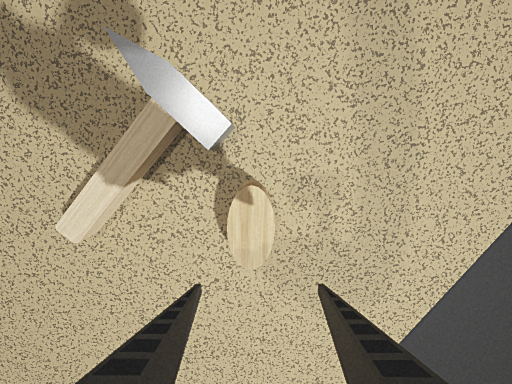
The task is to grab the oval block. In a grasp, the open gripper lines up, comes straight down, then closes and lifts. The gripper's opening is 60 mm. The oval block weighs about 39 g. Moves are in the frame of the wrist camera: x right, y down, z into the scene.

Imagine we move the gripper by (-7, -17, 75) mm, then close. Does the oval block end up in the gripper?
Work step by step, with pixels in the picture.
Open fingertips: (218, 227) and (283, 227)
Their height above the table: 13 mm
Way in: clear.
The fingers overlap it by 15 mm from their tips.
Width at the pads: 39 mm
Once gripped, the pads press on it head-on.
Weight: about 39 g
Center of mass: (251, 223), 5 mm horizontally from the middle of where it's gripped
The pads can hold that.
Answer: Yes

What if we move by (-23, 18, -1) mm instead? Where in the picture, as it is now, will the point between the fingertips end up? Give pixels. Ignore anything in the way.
(213, 324)

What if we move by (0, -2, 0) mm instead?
(259, 284)

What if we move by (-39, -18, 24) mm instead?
(197, 241)
